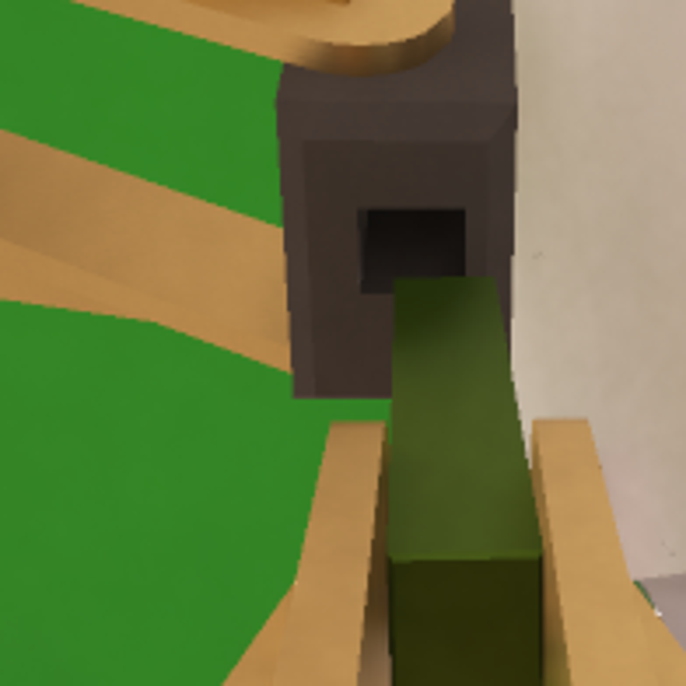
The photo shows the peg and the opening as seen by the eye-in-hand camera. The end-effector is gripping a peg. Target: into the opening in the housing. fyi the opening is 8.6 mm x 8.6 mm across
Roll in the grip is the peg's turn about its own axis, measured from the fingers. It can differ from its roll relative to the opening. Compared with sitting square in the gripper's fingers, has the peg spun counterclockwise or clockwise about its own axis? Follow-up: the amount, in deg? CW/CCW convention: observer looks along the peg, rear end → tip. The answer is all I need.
0°
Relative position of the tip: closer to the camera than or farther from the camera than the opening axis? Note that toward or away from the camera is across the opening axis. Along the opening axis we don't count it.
farther
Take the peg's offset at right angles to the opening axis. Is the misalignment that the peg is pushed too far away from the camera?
Yes
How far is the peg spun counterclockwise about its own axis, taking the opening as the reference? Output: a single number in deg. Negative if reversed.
1
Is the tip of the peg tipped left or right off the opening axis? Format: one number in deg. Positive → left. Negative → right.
1
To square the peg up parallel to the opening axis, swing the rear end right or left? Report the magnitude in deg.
1° left
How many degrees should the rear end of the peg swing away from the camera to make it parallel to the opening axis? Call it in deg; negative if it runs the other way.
20
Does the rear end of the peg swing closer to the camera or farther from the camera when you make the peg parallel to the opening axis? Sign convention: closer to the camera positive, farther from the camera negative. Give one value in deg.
-20
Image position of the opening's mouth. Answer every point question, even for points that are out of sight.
[411, 252]
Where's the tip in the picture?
[445, 324]
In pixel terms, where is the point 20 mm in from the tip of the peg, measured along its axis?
[452, 424]
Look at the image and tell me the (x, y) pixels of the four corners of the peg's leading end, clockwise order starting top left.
[394, 277], [494, 275], [495, 370], [396, 372]
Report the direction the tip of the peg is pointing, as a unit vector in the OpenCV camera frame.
[-0.01, -0.15, 0.99]
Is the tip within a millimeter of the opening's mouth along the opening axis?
no
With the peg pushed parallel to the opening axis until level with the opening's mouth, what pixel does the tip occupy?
[446, 284]
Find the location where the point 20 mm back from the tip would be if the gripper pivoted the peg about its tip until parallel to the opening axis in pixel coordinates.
[440, 515]
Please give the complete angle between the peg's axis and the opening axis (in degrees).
21
